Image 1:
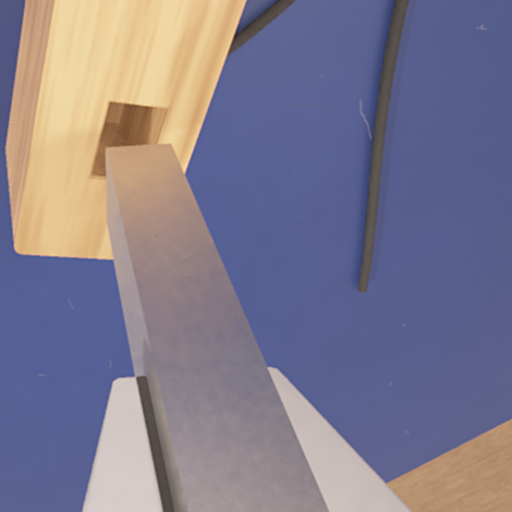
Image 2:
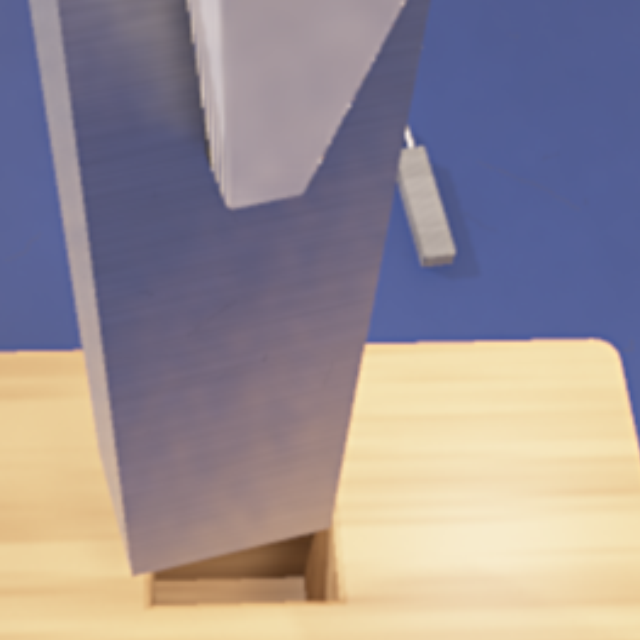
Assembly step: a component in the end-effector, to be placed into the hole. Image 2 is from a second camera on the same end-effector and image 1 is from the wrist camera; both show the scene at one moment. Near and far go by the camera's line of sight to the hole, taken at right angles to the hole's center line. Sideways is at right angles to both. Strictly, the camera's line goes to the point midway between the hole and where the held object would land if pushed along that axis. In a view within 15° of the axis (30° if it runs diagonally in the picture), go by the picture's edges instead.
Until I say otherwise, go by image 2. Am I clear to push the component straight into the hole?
No. Swing the component's back end 4° closer to the camera, pivoting on its tip. Roll it 13° clockwise, as seen from its back end. Move the component 4 mm right. Then slide it straight in.

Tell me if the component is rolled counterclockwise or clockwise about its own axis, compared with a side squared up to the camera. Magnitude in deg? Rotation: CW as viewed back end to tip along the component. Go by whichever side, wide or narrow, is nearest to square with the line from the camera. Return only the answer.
counterclockwise, 16°
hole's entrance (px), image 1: (129, 144)
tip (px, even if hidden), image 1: (136, 182)
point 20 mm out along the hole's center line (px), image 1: (147, 183)
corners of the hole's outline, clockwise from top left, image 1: (109, 102), (169, 109), (146, 181), (91, 176)
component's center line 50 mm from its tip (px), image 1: (179, 330)
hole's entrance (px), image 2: (242, 537)
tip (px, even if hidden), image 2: (212, 492)
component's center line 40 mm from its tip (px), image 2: (213, 258)
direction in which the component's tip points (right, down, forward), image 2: [0.00, 0.51, 0.86]
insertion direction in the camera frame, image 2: [-0.02, 0.44, 0.90]
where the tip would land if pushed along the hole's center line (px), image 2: (210, 537)
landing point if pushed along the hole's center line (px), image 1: (125, 156)

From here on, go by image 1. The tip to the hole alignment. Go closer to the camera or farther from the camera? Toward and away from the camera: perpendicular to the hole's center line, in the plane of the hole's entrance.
closer

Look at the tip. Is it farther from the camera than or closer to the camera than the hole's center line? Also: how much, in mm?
farther, 3 mm
